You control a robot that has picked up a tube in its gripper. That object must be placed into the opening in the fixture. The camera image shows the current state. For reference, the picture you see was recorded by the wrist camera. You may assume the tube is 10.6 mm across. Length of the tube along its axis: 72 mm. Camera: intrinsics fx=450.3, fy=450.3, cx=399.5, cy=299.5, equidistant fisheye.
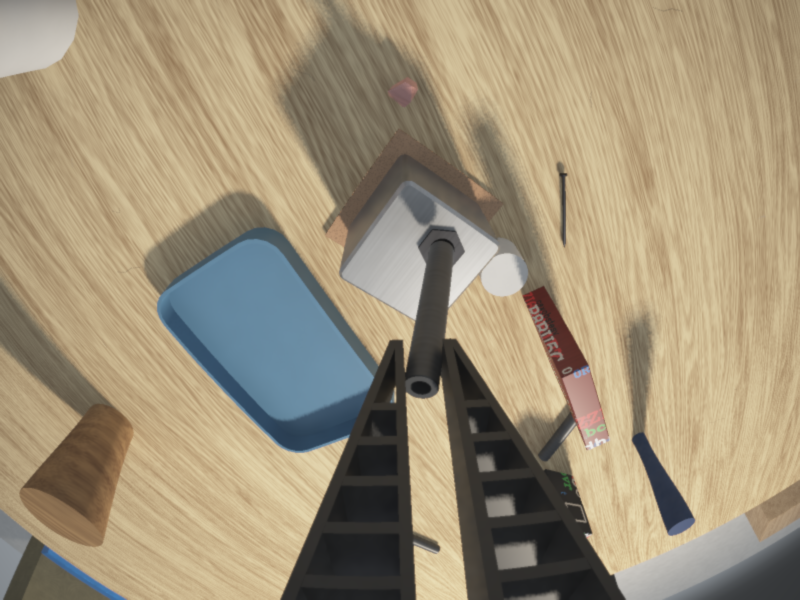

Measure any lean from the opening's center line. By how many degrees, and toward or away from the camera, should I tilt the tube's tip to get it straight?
5 degrees, away from the camera.
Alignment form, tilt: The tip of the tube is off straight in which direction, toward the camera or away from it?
The tip is off straight by 5° toward the camera.
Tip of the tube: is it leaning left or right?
Right.
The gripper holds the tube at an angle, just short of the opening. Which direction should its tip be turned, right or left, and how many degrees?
Left, 12 degrees
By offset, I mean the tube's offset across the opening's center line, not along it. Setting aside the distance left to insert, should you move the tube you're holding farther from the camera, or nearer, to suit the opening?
Farther
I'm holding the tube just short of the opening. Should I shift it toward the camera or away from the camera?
I should shift it away from the camera.
